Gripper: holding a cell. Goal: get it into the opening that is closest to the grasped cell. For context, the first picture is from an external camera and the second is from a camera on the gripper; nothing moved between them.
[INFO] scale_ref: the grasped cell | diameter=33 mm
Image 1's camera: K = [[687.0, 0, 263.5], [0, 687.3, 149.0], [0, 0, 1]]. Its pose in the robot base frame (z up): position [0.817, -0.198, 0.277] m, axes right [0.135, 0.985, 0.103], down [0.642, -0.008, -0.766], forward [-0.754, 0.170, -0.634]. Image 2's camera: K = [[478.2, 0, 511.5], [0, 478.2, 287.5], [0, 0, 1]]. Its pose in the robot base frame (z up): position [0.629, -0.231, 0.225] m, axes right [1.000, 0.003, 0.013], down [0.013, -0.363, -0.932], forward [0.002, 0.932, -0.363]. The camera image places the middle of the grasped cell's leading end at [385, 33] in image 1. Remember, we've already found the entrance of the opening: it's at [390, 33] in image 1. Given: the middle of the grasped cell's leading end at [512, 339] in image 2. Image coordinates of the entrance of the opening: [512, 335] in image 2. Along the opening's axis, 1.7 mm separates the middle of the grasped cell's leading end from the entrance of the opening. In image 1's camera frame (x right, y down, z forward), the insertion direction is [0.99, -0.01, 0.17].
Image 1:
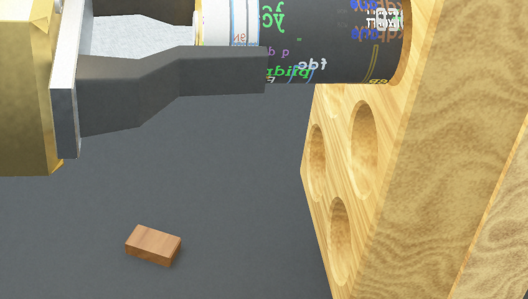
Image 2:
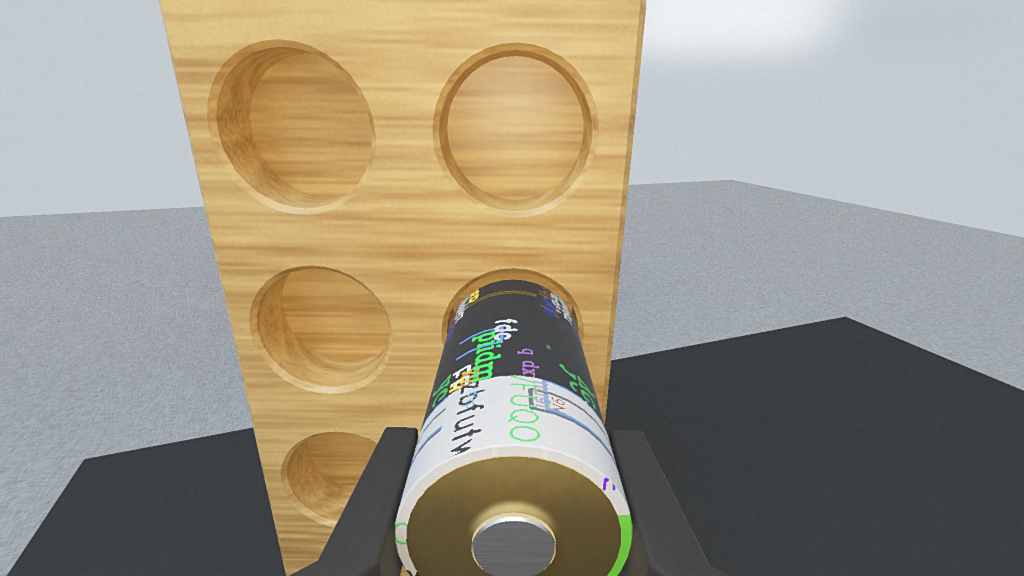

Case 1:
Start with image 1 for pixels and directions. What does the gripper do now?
It's lined up and straight, so guide it straight in.
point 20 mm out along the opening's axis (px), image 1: [331, 31]
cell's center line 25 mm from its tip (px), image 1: [310, 31]
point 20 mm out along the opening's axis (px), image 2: [512, 376]
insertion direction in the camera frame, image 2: [0.00, -0.36, 0.93]
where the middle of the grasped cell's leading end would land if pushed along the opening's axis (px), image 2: [512, 336]
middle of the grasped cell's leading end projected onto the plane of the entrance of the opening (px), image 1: [390, 33]
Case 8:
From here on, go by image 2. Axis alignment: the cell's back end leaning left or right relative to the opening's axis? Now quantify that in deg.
0°
